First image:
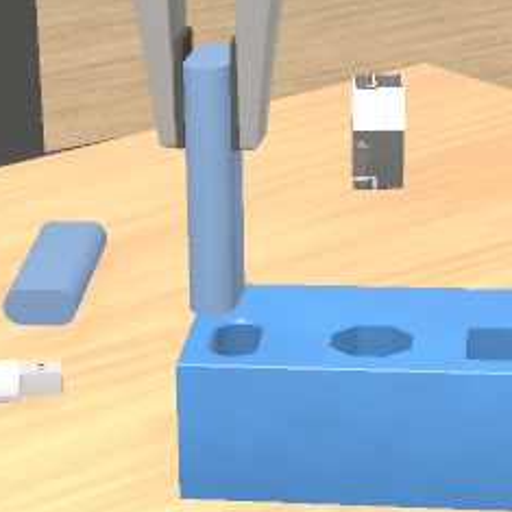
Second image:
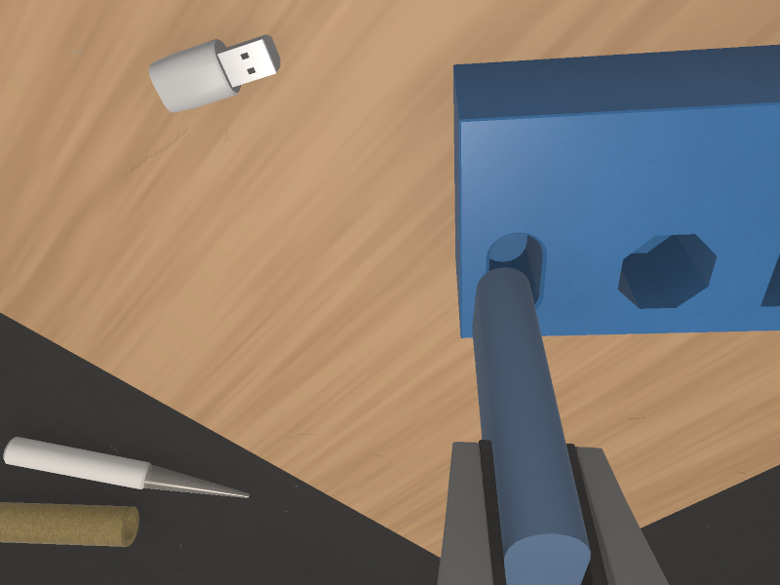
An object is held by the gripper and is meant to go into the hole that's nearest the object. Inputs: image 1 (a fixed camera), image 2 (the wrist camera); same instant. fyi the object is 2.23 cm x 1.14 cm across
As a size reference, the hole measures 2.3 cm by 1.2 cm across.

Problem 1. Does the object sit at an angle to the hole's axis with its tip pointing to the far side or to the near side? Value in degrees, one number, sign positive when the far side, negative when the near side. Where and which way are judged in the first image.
0
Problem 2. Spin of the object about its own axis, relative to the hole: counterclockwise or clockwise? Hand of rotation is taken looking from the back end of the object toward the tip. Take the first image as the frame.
Clockwise
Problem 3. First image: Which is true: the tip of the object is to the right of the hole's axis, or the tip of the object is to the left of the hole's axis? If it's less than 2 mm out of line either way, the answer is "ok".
Left
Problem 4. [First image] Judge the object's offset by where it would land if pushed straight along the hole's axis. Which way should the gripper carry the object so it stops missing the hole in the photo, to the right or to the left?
It should carry it to the right.
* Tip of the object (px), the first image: (217, 299)
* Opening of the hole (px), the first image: (236, 337)
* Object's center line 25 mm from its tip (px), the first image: (215, 203)
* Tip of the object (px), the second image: (500, 309)
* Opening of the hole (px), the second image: (515, 278)
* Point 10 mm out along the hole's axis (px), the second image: (520, 304)
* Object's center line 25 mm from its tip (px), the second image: (512, 391)
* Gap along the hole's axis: 10.5 mm
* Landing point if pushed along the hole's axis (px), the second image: (495, 281)
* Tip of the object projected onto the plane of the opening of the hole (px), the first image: (218, 338)
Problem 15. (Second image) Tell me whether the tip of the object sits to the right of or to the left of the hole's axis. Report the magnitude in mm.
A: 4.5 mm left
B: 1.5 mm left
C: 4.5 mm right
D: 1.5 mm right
A
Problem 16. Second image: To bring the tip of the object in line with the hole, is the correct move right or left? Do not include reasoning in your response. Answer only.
Right
